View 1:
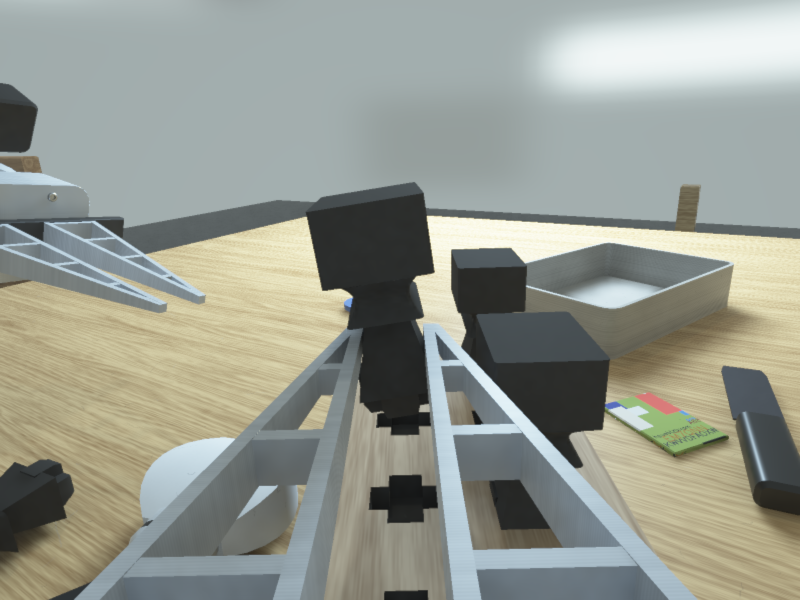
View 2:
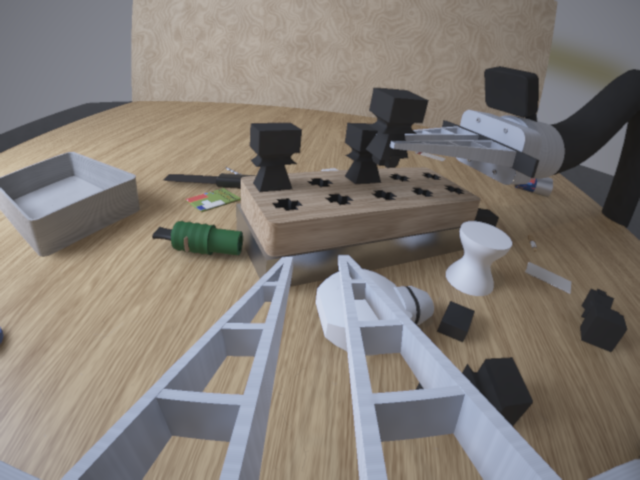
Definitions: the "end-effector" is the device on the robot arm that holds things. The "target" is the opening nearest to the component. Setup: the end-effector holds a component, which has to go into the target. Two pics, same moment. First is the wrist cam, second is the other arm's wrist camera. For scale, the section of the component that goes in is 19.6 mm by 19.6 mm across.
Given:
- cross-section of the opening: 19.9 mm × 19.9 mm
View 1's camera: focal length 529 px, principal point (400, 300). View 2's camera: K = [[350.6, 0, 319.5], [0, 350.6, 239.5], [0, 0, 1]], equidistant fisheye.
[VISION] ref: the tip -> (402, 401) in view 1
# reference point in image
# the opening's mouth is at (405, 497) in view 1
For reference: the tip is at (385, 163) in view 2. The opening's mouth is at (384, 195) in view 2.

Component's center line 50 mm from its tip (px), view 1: (370, 218)
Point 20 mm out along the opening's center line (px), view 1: (403, 434)
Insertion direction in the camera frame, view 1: [0.03, 0.95, 0.31]
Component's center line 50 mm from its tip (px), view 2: (399, 100)
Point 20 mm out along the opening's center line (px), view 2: (388, 171)
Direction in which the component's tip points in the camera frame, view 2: [-0.13, 0.79, 0.60]
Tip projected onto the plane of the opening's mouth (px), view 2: (379, 195)
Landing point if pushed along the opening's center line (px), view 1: (405, 485)
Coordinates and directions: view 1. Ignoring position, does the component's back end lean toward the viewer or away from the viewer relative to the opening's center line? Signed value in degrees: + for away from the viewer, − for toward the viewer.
1
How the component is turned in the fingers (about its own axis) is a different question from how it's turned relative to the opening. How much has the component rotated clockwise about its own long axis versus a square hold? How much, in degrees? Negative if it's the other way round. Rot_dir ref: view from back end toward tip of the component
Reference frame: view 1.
-2
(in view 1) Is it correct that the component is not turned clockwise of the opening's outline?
Yes
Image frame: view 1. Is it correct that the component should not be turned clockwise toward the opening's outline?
No
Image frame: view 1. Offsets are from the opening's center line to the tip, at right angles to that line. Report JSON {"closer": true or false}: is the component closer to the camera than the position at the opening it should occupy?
{"closer": false}
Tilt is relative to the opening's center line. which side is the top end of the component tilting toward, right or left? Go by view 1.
left
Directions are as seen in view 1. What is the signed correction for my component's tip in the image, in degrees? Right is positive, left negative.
-7°
